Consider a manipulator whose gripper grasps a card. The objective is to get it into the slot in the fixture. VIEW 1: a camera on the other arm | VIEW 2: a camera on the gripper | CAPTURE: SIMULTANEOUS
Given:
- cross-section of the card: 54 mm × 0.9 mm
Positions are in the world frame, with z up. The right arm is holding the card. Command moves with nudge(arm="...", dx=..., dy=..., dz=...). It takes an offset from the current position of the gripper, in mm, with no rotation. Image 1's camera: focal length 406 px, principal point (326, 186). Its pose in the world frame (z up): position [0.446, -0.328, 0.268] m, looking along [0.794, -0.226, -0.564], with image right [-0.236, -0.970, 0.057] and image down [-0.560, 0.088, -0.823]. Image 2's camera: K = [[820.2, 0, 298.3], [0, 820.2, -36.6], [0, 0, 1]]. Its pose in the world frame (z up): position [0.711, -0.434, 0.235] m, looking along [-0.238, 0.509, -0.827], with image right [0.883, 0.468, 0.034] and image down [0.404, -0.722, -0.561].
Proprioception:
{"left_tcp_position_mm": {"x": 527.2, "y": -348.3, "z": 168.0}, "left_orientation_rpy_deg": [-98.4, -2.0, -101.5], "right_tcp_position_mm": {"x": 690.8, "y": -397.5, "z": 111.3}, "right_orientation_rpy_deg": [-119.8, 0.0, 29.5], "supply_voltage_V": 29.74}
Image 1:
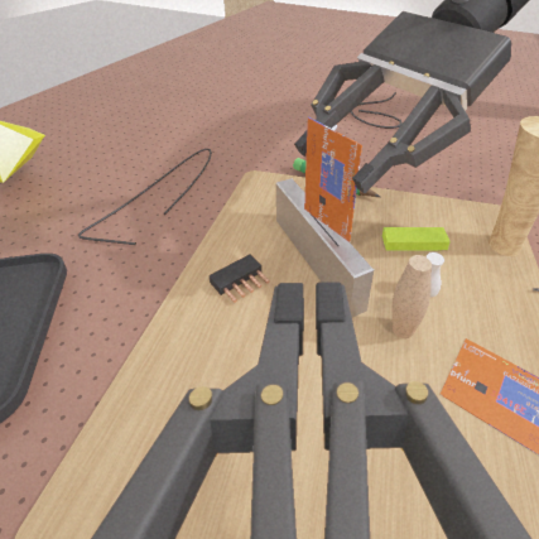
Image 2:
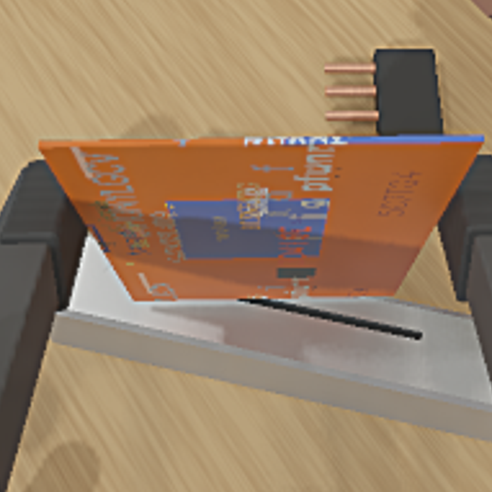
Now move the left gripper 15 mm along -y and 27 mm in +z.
nudge(arm="left", dx=0.0, dy=-15.0, dz=27.0)
